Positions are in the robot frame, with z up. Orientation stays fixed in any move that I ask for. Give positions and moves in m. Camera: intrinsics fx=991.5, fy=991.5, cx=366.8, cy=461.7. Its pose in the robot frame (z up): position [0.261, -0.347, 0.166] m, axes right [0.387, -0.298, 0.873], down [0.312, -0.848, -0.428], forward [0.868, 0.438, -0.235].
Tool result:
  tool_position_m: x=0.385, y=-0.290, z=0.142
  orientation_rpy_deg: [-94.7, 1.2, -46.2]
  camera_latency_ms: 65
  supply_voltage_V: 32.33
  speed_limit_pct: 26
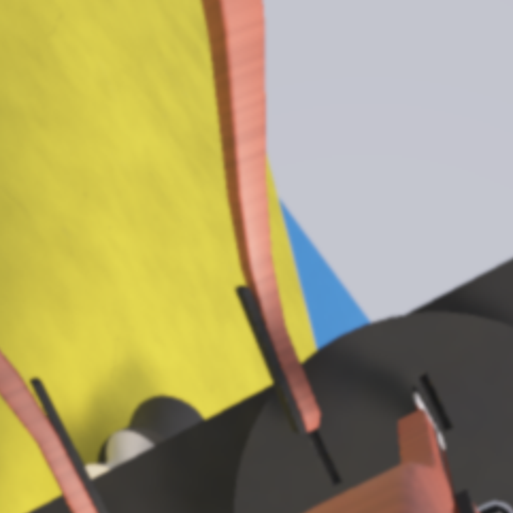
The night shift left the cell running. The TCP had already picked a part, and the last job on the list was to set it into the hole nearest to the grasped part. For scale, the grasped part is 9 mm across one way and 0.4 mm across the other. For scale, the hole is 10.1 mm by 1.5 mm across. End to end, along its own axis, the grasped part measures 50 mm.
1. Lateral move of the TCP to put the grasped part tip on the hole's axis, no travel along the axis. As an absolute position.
x=0.385, y=-0.290, z=0.144
